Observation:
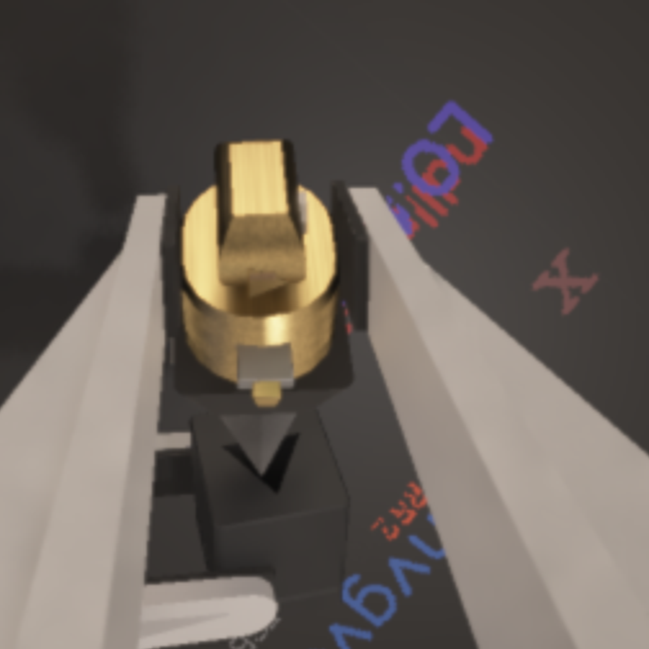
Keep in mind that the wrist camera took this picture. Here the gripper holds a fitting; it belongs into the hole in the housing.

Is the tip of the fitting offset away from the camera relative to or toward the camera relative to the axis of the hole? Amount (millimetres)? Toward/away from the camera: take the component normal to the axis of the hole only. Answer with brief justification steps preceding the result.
Tip at (259, 435), hole at (266, 457)
Gap along the axis ≈ 7.4 mm
Pushed straight in, it lands at (259, 466)
Its miss has a component of 9.0 px toward the camera
Scale that way ≈ 4.87 px/mm
Offset = 9.0 / 4.87 = 1.8 mm
So: toward, 1.8 mm

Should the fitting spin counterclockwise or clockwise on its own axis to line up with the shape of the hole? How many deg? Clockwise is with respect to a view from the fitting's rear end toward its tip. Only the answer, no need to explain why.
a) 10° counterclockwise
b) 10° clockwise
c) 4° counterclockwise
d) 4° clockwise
a

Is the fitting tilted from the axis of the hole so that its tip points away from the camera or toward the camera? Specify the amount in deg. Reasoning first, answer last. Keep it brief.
If it were straight, the fitting would be seen about 41° from end-on
It's seen about 30° from end-on
Its rear end leans 41 - 30 = 11° toward the camera, so its tip points away from the camera
So: away, 11°
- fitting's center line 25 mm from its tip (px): (258, 344)
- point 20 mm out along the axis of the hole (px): (266, 370)
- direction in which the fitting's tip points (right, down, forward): [0.04, 0.66, 0.75]
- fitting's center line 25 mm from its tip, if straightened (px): (258, 317)
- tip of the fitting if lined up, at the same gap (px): (266, 426)
